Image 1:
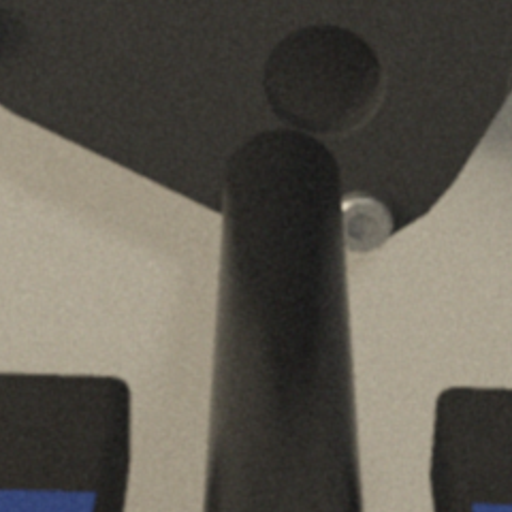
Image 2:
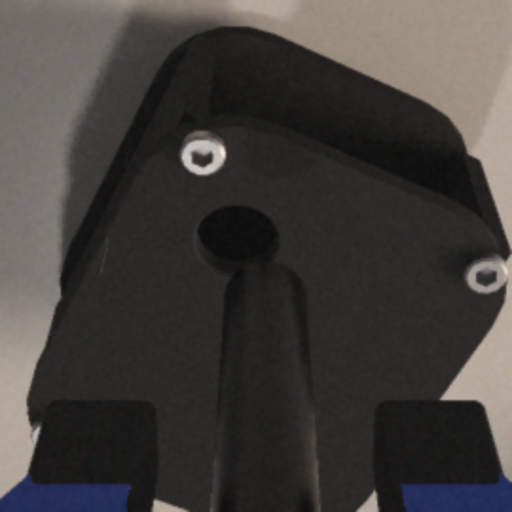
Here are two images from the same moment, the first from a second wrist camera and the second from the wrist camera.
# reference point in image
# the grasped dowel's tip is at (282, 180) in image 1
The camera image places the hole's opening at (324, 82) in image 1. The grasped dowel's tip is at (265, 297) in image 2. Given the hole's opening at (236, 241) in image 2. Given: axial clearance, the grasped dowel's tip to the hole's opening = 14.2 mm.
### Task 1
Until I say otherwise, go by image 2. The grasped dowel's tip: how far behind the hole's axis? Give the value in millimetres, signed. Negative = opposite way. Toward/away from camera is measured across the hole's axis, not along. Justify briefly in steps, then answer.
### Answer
Image 2: leading end at (265, 297), hole at (236, 241)
Image 1: leading end at (282, 180), hole at (324, 82)
Let g be the gap along the axis, d the offset away from image 2's camera, and s the offset to the right in image 2
s ≈ 3.5 mm
In image 2 it looks 5.9 mm out along the axis: 0.57 g + 0.82 d - 0.02 s = 5.9
In image 1 it looks 7.3 mm out along the axis: 0.38 g - 0.91 d - 0.13 s = 7.3
Solving: g = 14.2 mm, d = -2.6 mm
=> -2.6

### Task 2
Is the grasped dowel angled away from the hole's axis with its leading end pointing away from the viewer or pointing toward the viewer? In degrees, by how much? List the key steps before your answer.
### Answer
If it were straight, the grasped dowel would be seen about 37° from end-on
It's seen about 33° from end-on
Its back end leans 37 - 33 = 4° toward the viewer, so its leading end points away from the viewer
=> away, 4°
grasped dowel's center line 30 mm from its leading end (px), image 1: (283, 445)
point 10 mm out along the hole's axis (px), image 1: (328, 130)
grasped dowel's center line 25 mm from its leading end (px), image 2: (265, 454)
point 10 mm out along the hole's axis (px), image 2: (234, 292)
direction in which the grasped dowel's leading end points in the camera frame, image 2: [0.00, -0.35, 0.94]
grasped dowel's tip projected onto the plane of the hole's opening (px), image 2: (265, 224)
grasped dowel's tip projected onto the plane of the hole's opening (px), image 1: (282, 107)

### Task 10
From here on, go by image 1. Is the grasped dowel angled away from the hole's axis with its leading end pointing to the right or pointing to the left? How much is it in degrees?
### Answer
0°

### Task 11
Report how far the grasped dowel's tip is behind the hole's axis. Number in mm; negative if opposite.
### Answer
+2.1

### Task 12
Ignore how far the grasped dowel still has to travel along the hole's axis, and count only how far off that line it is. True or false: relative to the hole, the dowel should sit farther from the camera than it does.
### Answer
False
